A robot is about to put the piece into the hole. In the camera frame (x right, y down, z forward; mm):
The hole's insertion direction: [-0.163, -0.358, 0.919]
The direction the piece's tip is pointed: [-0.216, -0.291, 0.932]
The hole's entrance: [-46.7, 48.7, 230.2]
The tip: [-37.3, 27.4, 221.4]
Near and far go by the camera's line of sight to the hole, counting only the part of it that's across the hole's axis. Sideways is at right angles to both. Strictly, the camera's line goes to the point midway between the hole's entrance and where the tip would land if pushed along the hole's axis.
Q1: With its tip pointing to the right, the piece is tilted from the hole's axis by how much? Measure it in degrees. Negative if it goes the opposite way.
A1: -3
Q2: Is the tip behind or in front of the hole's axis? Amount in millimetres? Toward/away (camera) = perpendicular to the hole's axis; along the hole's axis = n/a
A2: in front, 23.6 mm
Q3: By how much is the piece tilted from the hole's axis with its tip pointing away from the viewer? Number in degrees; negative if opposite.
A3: 4
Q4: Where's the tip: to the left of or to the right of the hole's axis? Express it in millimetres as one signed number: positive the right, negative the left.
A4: 7.3
